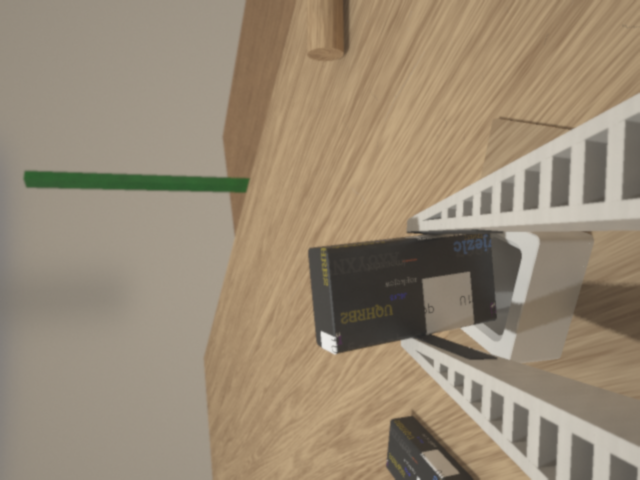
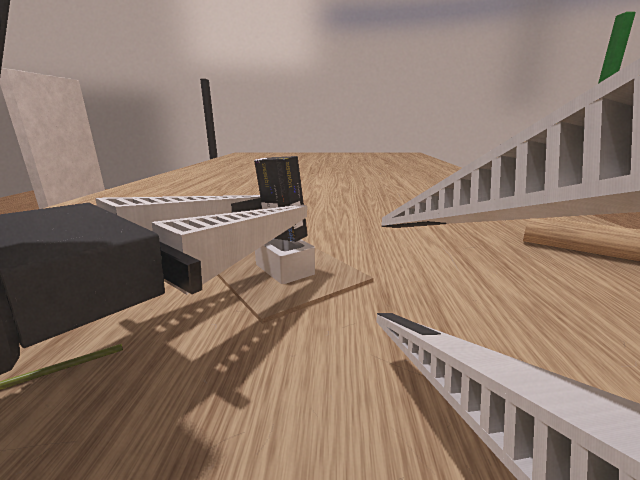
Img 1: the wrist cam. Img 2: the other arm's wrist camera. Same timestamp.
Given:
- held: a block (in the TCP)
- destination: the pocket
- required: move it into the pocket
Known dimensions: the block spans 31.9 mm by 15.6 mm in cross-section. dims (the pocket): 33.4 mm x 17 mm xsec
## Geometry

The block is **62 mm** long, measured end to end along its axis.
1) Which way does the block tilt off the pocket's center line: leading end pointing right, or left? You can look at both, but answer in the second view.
Right

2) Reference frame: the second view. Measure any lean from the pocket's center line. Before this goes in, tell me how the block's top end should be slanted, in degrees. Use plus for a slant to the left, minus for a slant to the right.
-6°

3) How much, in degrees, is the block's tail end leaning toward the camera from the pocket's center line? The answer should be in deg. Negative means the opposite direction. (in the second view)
-1

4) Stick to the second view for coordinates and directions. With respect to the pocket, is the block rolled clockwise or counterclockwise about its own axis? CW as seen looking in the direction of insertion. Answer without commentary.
Counterclockwise

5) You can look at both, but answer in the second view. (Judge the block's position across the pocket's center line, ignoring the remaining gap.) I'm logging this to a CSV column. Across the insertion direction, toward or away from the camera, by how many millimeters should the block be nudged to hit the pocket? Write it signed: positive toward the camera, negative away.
-3

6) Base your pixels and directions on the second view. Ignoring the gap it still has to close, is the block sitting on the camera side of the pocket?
Yes
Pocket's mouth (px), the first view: (492, 286)
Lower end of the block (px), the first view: (478, 274)
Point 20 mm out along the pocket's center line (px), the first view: (445, 288)
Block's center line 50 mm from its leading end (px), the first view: (354, 293)
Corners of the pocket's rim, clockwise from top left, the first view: (487, 235), (519, 250), (497, 338), (469, 316)
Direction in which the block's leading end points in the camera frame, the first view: [0.92, -0.10, 0.39]
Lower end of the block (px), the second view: (287, 236)
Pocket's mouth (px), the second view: (283, 242)
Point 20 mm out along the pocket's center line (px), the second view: (282, 218)
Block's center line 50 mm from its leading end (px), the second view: (277, 174)
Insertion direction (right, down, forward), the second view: [0.00, 0.94, 0.35]
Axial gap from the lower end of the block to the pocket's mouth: 6 mm
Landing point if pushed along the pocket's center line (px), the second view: (287, 243)
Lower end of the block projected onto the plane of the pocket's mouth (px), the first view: (492, 273)

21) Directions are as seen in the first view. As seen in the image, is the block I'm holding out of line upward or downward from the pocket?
upward

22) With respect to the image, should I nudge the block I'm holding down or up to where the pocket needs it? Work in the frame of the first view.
down
